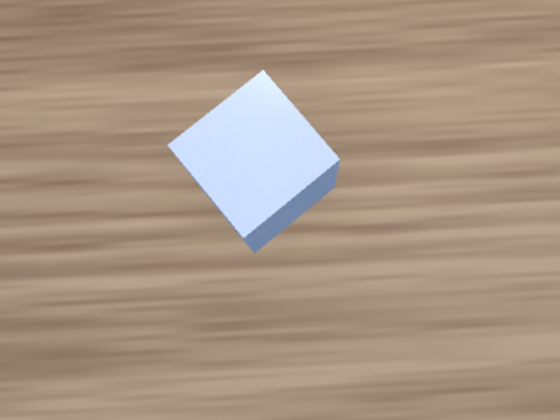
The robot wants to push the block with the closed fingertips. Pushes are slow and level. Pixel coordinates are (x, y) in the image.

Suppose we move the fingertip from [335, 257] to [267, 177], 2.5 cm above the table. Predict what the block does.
It slides along with almost no turn.
